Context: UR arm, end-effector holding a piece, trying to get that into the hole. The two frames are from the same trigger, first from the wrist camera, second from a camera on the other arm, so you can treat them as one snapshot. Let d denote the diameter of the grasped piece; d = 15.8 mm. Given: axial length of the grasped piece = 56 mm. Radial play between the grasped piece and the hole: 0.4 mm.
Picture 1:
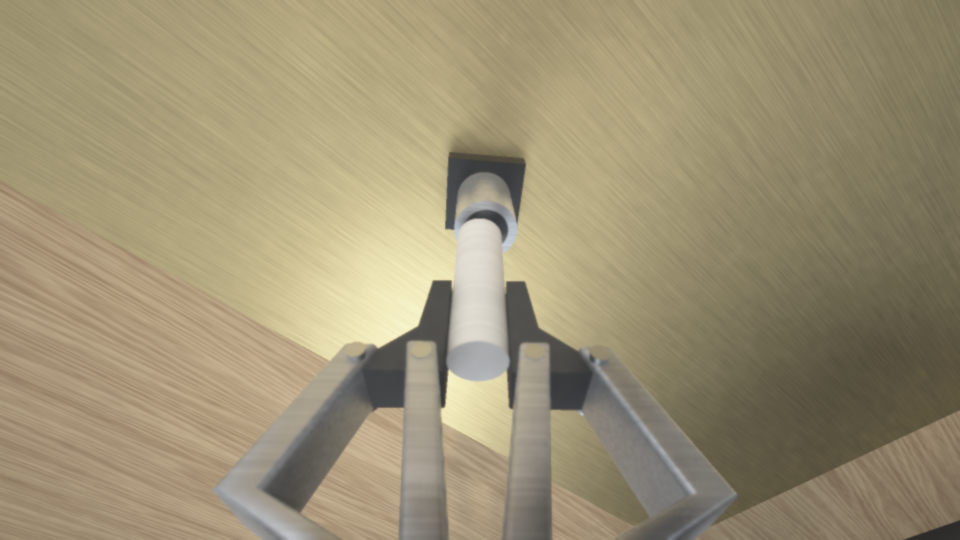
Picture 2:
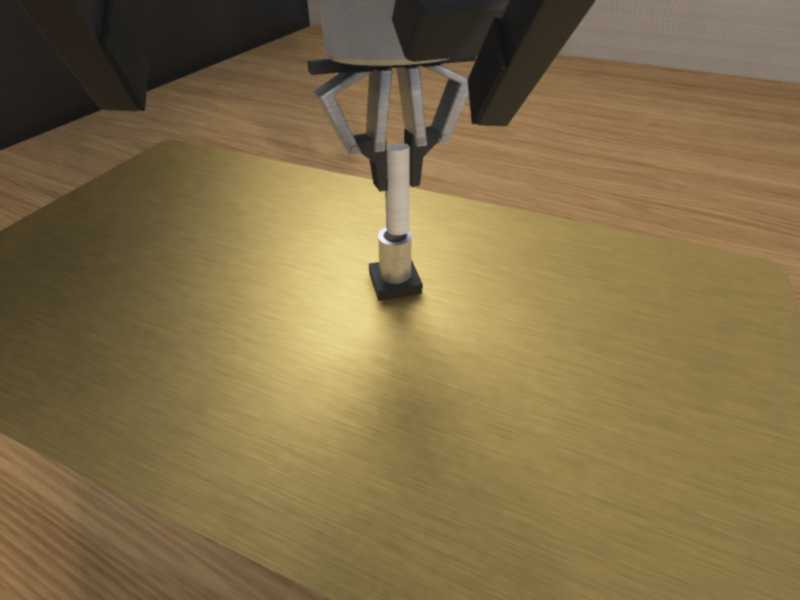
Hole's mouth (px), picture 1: [485, 230]
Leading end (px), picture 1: [479, 237]
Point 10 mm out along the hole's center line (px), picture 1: [486, 243]
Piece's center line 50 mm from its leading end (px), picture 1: [478, 344]
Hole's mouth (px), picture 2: [395, 235]
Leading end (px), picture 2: [397, 229]
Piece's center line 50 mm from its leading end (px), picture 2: [396, 156]
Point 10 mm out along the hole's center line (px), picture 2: [395, 222]
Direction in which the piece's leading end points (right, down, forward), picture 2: [0.03, 0.82, 0.58]
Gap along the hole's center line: 3.5 mm
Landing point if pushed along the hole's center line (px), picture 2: [397, 233]
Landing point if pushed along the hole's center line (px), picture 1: [479, 233]
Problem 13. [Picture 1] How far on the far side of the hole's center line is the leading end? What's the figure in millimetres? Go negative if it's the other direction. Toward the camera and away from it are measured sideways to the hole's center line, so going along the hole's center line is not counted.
+1.0
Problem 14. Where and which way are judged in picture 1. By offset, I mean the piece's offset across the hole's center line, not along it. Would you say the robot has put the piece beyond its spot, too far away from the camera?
Yes
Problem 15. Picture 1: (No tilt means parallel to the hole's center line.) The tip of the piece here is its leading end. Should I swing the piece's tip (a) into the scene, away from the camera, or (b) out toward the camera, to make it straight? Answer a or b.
a
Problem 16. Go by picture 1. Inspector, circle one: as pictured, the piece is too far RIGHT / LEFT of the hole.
Left
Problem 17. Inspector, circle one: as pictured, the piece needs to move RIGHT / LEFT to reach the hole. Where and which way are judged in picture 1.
Right
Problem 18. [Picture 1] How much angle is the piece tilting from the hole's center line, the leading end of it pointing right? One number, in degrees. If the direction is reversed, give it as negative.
+1
